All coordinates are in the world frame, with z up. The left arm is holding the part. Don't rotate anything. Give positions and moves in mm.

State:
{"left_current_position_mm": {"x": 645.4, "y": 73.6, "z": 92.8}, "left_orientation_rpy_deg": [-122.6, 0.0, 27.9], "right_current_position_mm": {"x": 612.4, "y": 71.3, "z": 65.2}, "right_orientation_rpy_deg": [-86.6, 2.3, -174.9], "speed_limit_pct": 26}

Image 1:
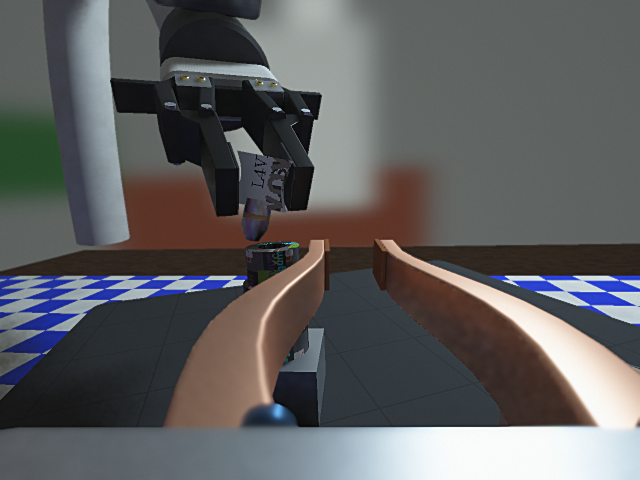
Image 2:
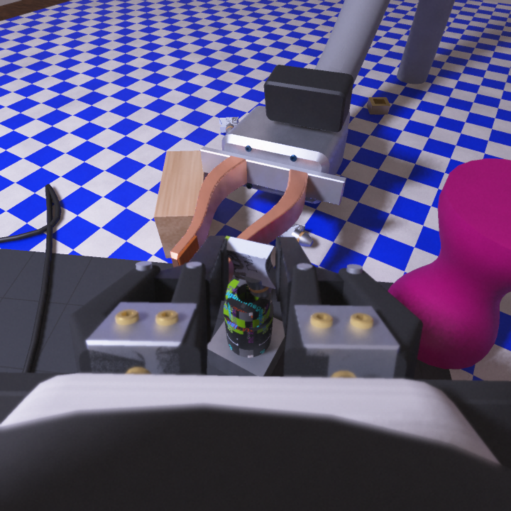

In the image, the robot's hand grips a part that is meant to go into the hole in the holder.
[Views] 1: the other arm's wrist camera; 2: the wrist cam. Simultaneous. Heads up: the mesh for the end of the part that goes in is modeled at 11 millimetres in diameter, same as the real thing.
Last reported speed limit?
26%

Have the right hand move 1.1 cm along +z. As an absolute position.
{"x": 612.4, "y": 71.3, "z": 76.2}
